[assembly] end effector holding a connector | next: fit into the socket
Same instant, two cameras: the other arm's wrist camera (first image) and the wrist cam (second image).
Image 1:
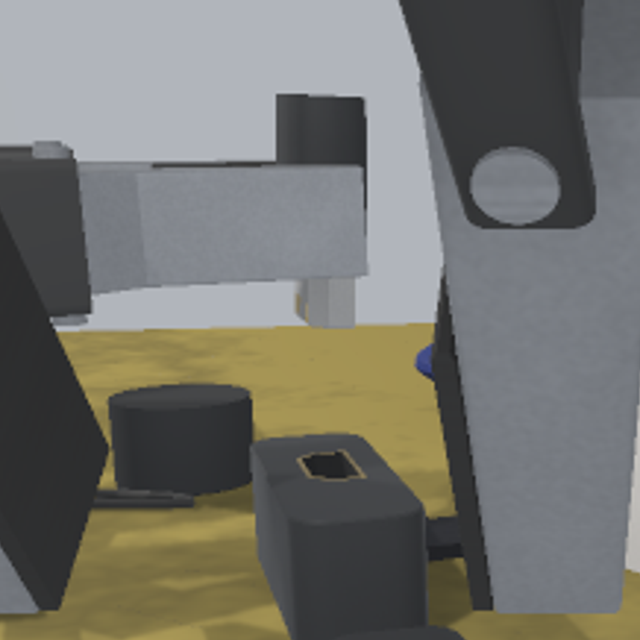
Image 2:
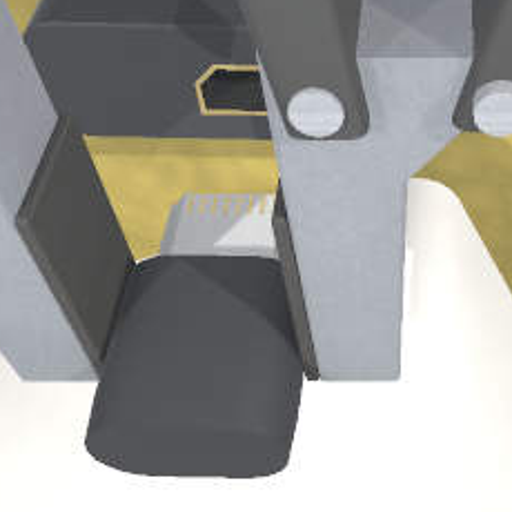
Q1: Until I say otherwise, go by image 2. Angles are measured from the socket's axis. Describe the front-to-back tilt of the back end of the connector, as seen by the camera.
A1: Leaning away from the camera
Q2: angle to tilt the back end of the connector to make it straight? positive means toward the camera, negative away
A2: +2.5°
